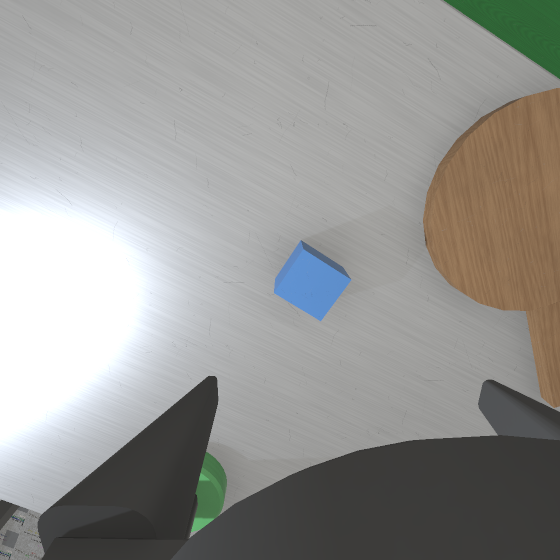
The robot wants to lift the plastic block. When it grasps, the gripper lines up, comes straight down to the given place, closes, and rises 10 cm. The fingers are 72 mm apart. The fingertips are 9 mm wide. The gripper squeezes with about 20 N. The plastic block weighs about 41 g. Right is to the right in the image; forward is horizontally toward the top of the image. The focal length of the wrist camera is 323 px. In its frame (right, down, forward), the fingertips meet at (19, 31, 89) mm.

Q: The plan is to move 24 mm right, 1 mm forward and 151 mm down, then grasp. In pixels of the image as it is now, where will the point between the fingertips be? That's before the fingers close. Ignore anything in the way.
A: (341, 258)

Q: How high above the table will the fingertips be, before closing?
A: 12 mm

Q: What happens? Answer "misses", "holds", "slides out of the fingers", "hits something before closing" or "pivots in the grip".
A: hits something before closing
